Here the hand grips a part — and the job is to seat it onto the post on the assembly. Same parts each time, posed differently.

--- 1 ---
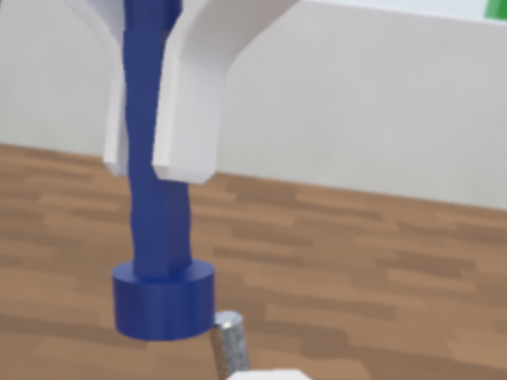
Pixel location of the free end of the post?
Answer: [223, 317]
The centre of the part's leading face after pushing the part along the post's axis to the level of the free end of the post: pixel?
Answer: [167, 332]

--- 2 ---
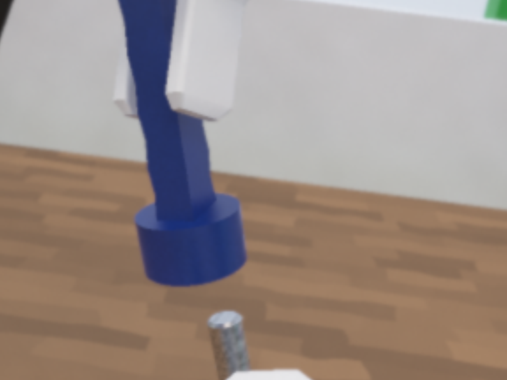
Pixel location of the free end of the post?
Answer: [223, 317]
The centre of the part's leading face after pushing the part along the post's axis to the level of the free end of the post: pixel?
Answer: [208, 326]

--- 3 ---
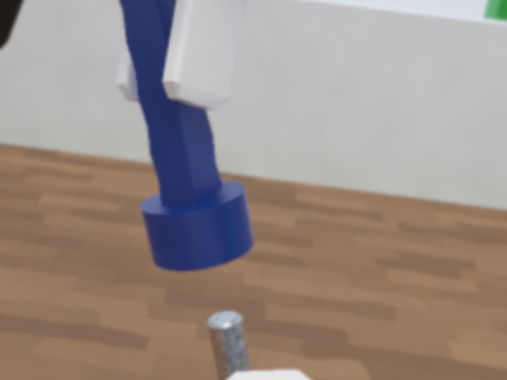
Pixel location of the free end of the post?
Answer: [223, 317]
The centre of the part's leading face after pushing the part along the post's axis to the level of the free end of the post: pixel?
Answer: [217, 321]

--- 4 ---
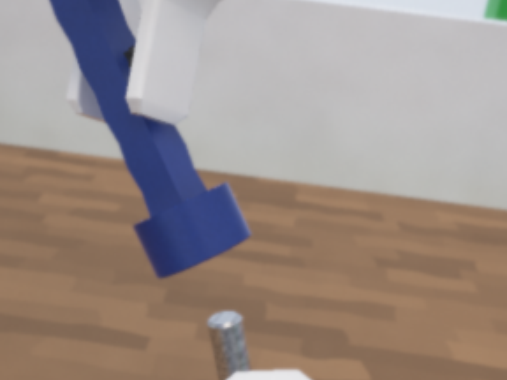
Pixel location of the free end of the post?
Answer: [223, 317]
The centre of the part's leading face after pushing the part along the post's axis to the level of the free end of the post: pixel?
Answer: [218, 324]

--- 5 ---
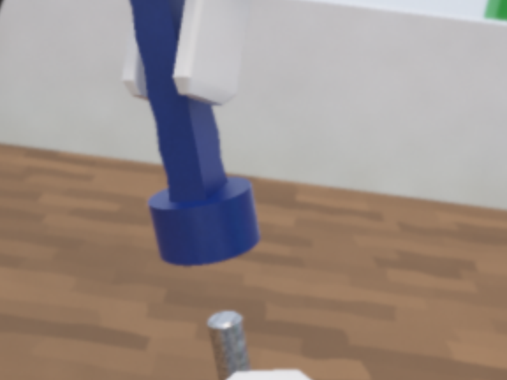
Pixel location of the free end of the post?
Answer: [223, 317]
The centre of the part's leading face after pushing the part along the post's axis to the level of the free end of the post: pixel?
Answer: [223, 317]

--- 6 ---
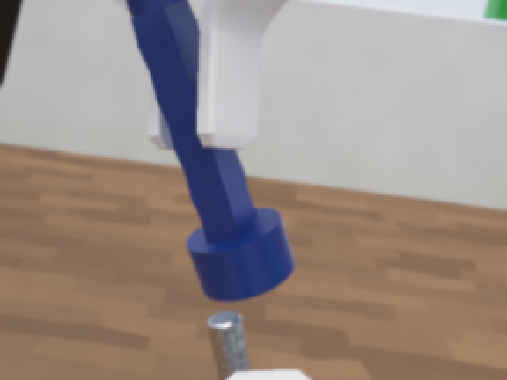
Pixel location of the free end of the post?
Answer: [223, 317]
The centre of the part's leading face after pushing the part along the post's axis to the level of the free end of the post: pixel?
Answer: [253, 300]

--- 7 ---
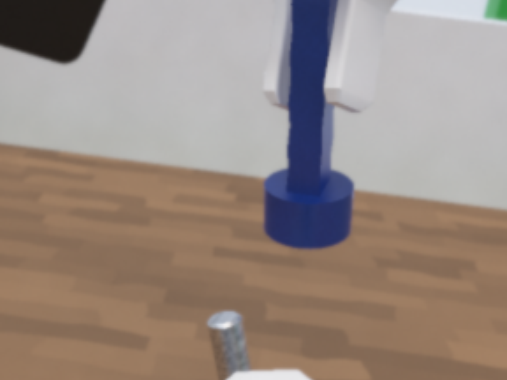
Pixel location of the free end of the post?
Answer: [223, 317]
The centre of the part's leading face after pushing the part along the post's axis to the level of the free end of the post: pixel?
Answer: [311, 257]

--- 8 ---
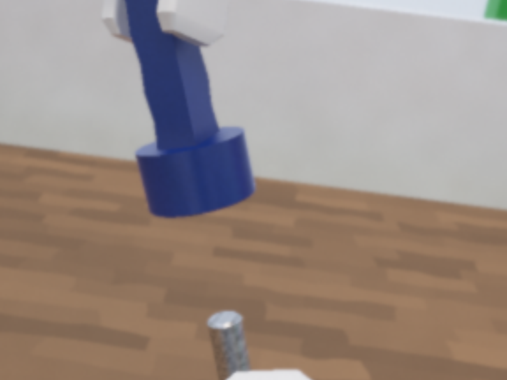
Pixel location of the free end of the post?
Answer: [223, 317]
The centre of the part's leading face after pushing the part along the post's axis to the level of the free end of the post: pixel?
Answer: [227, 328]
